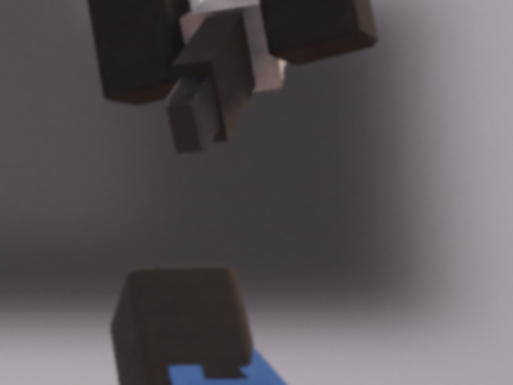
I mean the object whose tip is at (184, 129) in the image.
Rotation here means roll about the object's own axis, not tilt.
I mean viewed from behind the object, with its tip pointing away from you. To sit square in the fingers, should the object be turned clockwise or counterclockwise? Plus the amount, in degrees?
8° clockwise
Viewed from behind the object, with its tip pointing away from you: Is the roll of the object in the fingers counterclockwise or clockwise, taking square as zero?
Counterclockwise
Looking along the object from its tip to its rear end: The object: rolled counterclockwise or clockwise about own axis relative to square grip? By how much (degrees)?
8° clockwise
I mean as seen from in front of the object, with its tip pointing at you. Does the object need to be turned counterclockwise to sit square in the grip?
Yes
